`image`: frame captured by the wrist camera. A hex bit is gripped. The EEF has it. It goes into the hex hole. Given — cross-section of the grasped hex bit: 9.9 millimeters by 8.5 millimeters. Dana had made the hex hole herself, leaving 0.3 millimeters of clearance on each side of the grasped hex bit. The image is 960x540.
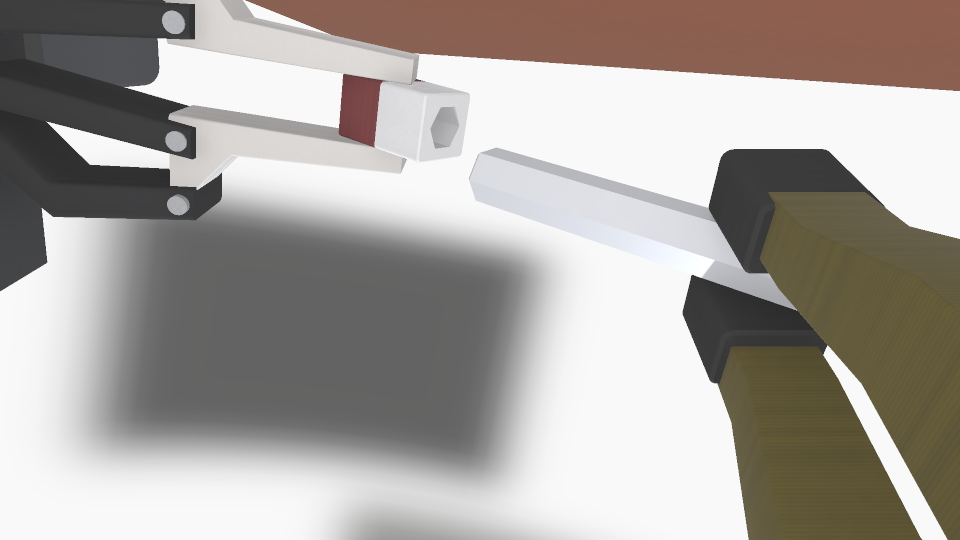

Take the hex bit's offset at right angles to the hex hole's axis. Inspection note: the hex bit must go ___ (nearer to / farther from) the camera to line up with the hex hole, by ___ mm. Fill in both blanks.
Farther from, 22 mm
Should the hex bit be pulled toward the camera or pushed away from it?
pushed
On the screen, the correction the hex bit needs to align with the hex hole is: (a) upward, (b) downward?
(a) upward
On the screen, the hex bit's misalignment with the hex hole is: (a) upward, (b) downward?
(b) downward
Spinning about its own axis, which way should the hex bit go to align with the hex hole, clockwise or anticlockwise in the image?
It should go clockwise.
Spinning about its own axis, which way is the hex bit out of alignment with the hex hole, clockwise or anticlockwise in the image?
It's out anticlockwise.
